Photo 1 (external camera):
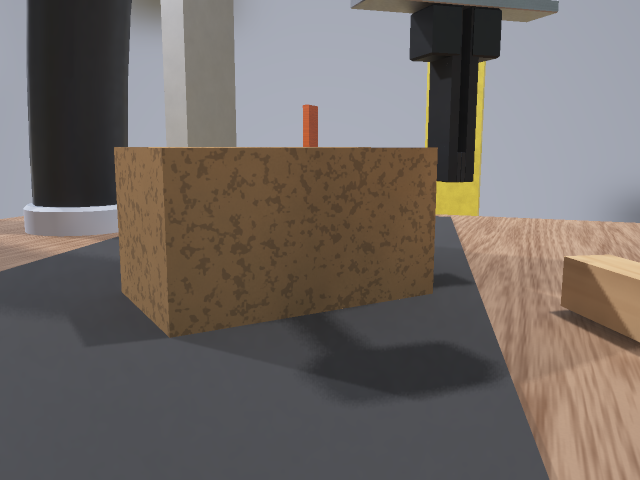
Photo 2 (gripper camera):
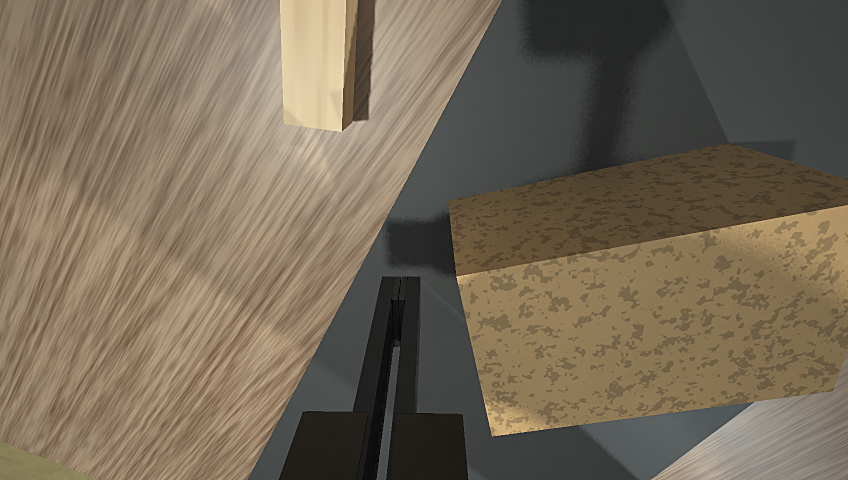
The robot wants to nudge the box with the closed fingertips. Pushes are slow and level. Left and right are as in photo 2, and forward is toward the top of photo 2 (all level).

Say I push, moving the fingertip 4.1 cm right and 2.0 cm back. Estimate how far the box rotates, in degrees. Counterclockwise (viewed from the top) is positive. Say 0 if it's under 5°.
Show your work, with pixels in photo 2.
The push goes from (402, 299) to (506, 342).
In photo 2, it goes mostly right.
The center of mass is at (615, 283). Projected to the push's height, it's at (635, 308).
The push's line passes below the center of mass.
Pushing right, below the center of mass, turns it counterclockwise.
Answer: 8

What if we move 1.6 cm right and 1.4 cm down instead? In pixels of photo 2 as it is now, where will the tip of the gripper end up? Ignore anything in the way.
(442, 280)

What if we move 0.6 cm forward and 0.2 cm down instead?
(402, 283)
